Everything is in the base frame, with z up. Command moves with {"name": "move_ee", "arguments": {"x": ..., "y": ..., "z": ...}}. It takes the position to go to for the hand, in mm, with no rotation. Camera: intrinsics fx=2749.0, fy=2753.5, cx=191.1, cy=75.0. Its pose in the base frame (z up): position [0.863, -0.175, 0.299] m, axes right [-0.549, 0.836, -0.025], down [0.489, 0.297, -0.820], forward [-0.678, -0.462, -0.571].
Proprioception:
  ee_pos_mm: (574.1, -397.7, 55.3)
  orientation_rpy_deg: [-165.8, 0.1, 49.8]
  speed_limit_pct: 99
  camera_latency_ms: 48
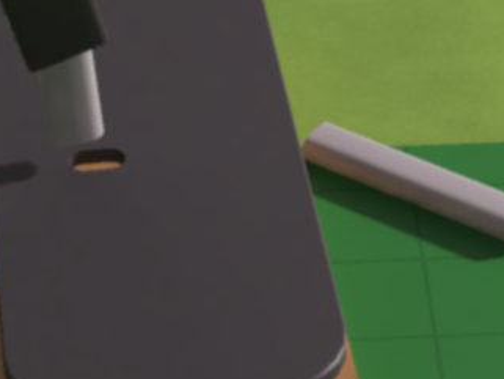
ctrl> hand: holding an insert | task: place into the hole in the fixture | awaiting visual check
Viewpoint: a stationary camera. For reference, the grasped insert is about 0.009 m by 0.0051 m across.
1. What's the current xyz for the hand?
(574.1, -397.7, 55.3)
